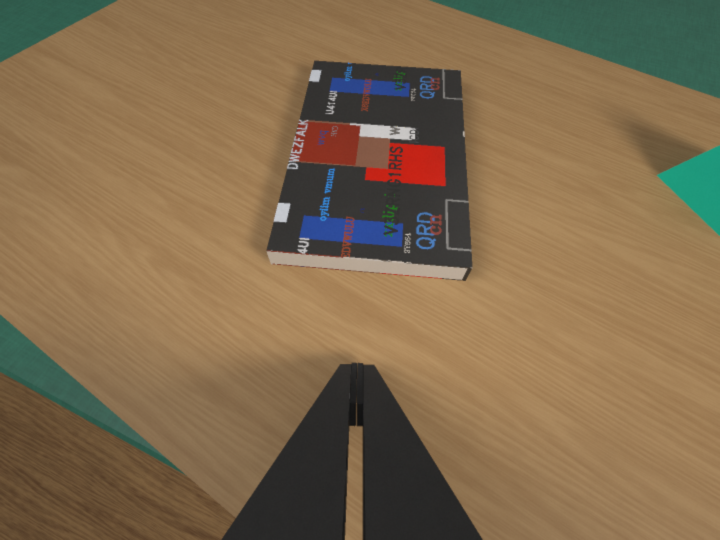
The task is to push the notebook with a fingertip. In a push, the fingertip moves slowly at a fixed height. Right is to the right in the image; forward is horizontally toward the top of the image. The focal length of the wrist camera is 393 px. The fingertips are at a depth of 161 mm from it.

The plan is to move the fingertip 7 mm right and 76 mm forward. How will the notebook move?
It slides along with almost no turn.

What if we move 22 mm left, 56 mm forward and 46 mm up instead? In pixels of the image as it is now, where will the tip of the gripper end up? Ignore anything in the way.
(300, 191)

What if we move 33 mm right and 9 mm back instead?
(438, 397)

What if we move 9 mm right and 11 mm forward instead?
(378, 347)

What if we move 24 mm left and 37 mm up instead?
(284, 341)
